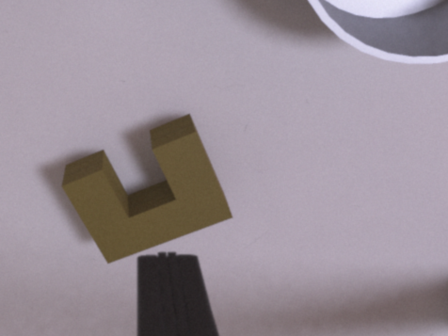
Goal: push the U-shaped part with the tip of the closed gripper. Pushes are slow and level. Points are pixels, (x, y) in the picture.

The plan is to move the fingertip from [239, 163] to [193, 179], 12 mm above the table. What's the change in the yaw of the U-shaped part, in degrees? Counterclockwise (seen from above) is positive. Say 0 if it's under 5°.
0
